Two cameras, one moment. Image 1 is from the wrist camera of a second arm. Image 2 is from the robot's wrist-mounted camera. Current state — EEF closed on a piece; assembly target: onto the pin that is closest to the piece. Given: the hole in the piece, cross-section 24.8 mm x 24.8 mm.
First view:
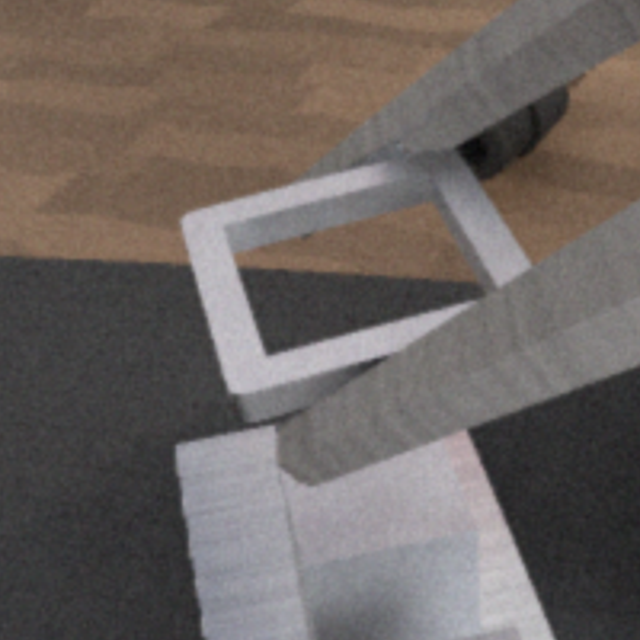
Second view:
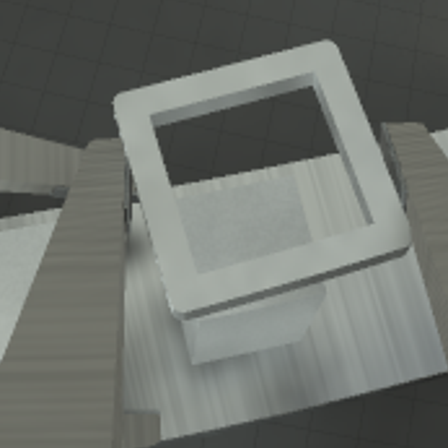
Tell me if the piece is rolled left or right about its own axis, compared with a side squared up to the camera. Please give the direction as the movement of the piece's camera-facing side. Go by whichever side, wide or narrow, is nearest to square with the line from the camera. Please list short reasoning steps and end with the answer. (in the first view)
Across its bottom, its midline runs from (209, 327) to (503, 249)
Square to the camera, that would run from (207, 312) to (510, 263)
So it's rolled about 9° right
So: Right

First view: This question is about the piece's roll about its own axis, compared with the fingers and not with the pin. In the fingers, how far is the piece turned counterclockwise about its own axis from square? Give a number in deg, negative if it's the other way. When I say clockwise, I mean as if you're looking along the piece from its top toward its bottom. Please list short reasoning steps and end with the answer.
Across its bottom, its midline runs from (209, 327) to (503, 249)
Square in the fingers, that would run from (207, 305) to (512, 269)
So it's rolled about 13° counterclockwise
So: 13

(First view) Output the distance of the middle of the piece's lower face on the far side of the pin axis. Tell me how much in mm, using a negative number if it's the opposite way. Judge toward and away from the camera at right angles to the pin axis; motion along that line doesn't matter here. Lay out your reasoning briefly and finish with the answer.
The first view: bottom at (358, 287), pin at (372, 488)
The second view: bottom at (258, 181), pin at (248, 246)
Let g be the gap along the axis, d the offset away from the first view's camera, and s the offset to the right in the first view
s ≈ 0.8 mm
In the first view it looks 22.1 mm out along the axis: 0.73 g + 0.68 d = 22.1
In the second view it looks -1.0 mm across the axis (right is positive): 0.94 d + 0.35 s = -1.0
Solving: g = 31.5 mm, d = -1.4 mm
So: -1.4

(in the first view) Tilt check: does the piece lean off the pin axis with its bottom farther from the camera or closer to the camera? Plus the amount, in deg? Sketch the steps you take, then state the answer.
If it were straight, the piece would be seen about 56° from end-on
It's seen about 52° from end-on
Its top leans 56 - 52 = 4° closer to the camera, so its bottom points farther from the camera
So: Farther, 4 degrees

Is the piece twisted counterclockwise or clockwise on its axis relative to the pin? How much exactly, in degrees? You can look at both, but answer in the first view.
Counterclockwise, 3 degrees

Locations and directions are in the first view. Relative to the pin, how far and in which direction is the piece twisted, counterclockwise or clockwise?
It's twisted 3° counterclockwise.

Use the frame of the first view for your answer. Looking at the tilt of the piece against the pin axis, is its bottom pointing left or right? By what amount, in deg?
Right, 3 degrees

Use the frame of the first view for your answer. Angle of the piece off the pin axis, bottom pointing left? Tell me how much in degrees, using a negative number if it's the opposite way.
-3

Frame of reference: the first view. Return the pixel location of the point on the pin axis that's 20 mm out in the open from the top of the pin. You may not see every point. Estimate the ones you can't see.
(359, 363)

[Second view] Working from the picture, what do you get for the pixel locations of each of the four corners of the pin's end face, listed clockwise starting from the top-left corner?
(170, 199), (293, 174), (327, 292), (199, 321)

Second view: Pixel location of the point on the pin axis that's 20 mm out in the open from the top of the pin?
(259, 204)

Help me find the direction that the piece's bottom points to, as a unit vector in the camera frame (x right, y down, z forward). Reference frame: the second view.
[-0.03, 0.56, 0.83]

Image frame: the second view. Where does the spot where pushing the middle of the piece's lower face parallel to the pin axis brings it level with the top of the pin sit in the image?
(240, 251)

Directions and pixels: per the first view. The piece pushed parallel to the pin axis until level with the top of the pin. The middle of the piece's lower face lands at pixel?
(379, 494)
